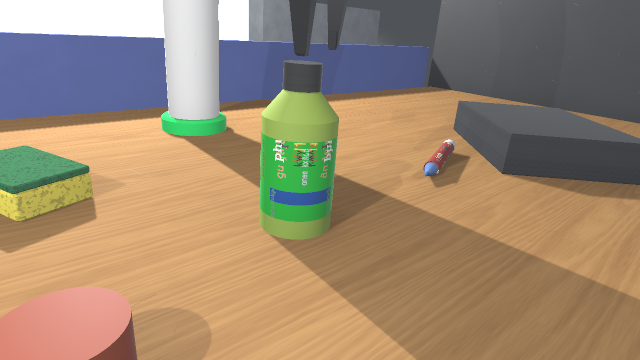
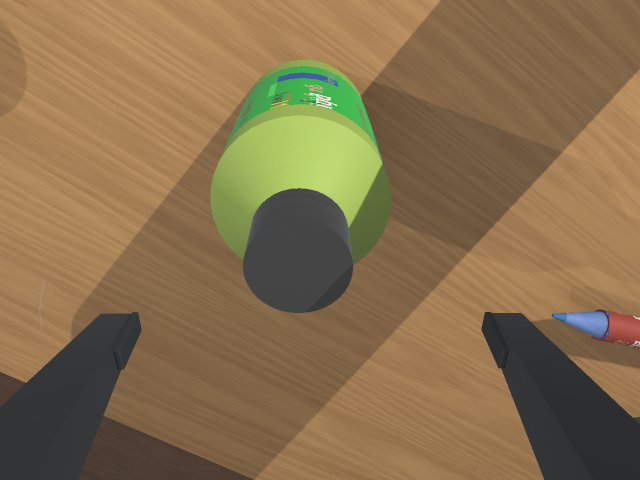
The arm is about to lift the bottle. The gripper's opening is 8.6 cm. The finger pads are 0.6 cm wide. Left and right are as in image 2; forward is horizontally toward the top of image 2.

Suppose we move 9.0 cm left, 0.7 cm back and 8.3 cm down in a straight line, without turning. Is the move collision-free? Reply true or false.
false
